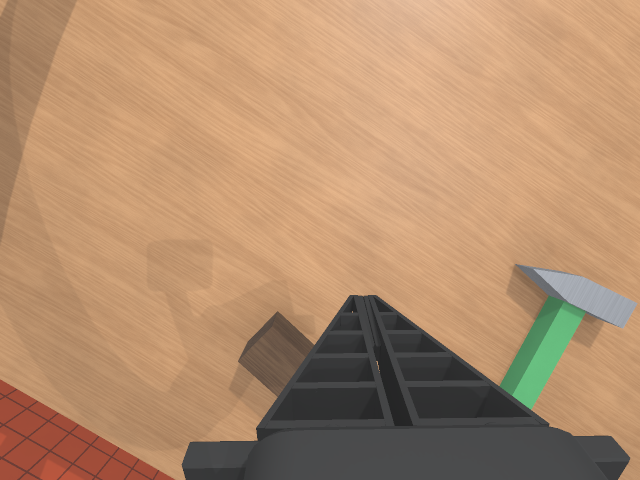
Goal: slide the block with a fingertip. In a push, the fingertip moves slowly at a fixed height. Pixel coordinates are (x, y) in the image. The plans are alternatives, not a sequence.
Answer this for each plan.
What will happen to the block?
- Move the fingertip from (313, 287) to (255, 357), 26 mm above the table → It slides, and turns counterclockwise by about 55° (seen from above).
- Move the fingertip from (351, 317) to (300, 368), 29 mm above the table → It slides, and turns clockwise by about 30° (seen from above).
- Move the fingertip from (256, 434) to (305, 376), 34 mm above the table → It slides, and turns counterclockwise by about 40° (seen from above).
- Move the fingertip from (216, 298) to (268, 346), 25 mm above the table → It slides along with almost no turn.
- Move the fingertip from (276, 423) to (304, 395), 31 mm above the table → It slides, and turns counterclockwise by about 20° (seen from above).
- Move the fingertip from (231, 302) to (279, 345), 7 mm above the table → It slides along with almost no turn.
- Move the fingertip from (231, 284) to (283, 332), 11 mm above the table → It slides, and turns clockwise by about 35° (seen from above).
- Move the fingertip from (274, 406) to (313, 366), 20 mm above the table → It slides, and turns counterclockwise by about 45° (seen from above).
